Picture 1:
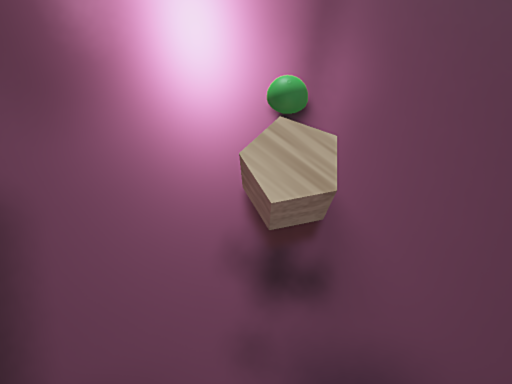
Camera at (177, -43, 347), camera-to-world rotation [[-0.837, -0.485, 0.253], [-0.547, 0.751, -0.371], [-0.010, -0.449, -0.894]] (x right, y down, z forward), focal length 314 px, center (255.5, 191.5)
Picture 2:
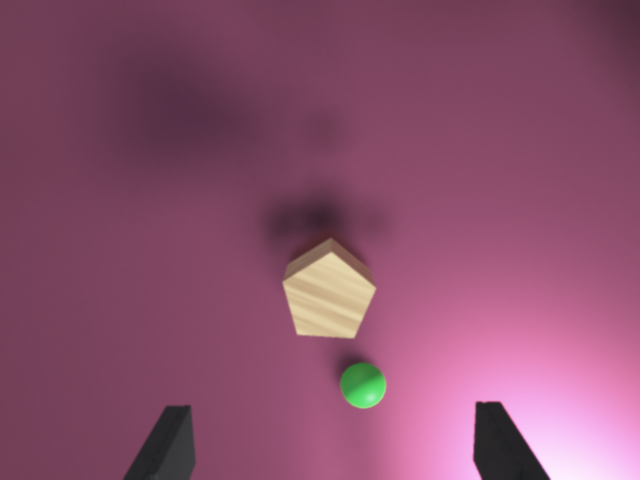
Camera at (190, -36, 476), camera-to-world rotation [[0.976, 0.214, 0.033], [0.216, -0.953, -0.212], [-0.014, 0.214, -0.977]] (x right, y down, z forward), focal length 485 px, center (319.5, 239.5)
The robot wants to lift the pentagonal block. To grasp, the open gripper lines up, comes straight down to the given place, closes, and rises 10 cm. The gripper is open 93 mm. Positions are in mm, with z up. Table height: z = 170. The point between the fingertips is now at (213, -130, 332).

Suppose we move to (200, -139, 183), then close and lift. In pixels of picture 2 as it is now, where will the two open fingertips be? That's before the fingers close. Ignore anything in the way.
(234, 300) and (380, 297)

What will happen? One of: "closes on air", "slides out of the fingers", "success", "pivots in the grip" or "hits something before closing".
success
